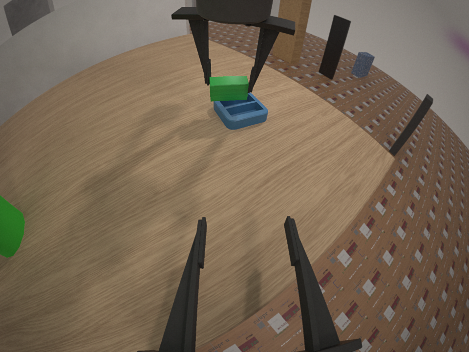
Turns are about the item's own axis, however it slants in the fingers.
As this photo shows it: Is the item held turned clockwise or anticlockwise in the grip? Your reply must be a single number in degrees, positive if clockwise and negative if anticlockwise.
-20.4
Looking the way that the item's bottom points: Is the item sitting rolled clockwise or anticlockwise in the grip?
anticlockwise
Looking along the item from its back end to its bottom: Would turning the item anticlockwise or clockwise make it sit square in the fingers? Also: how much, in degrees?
clockwise, 20.4 degrees
